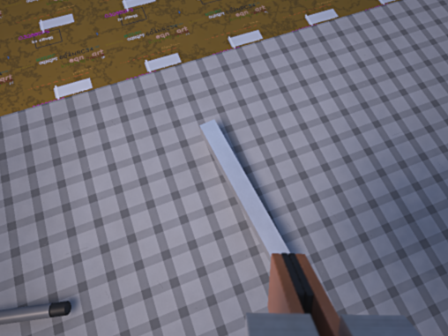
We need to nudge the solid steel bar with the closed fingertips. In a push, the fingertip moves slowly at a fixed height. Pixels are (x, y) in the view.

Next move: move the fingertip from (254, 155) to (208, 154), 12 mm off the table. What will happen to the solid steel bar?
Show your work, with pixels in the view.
In the view, it goes mostly left.
The center of mass is at (248, 200).
The push's line passes above the center of mass.
Pushing left, above the center of mass, turns it counterclockwise.
Answer: It slides, and turns counterclockwise by about 20° (seen from above).
